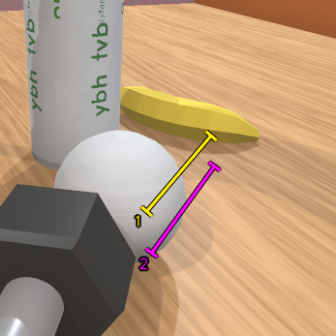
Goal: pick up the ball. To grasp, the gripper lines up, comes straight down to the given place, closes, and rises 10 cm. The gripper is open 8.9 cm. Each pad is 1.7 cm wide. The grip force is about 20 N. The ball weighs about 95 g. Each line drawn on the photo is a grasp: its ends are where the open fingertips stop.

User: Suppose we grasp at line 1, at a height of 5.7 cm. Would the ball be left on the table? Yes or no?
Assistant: Yes
